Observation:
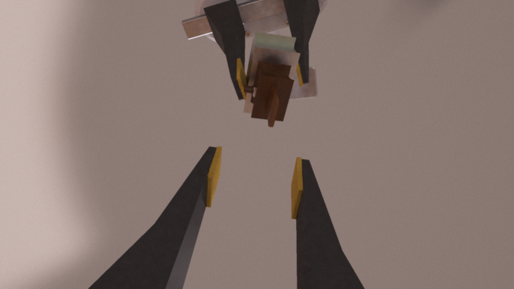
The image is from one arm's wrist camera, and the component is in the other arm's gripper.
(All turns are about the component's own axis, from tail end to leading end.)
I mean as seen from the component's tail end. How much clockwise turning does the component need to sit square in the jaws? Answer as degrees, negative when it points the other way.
25
